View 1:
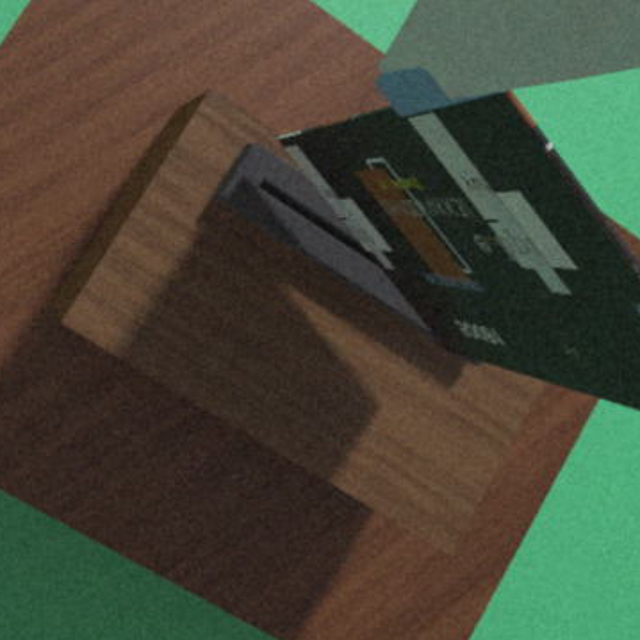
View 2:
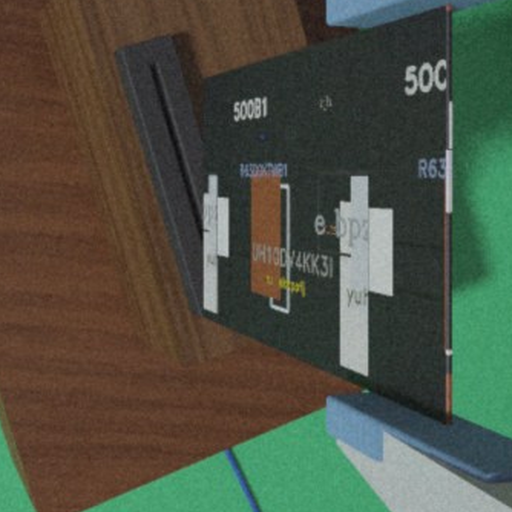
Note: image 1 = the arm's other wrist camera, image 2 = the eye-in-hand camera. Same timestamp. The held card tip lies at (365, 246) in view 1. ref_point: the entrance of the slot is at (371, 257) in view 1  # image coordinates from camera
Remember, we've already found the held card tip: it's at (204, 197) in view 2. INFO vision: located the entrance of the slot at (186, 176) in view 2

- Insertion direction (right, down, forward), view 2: [-0.26, 0.00, 0.96]
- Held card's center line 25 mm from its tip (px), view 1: (417, 250)
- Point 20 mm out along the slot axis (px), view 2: (219, 176)

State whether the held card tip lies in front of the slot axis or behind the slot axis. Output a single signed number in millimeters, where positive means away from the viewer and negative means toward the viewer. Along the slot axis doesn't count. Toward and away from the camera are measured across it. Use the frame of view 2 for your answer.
1.8

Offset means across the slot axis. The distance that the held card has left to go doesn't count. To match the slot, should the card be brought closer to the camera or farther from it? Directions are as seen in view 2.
Closer

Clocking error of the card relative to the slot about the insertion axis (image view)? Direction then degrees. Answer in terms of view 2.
CW 17 deg

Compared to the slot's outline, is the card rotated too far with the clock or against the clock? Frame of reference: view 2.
with
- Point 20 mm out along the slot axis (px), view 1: (411, 262)
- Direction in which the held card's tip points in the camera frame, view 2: [-0.26, 0.00, 0.96]
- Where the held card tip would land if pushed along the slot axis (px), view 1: (351, 245)
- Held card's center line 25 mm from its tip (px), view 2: (251, 201)
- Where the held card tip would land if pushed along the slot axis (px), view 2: (193, 196)
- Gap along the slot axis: 7.6 mm
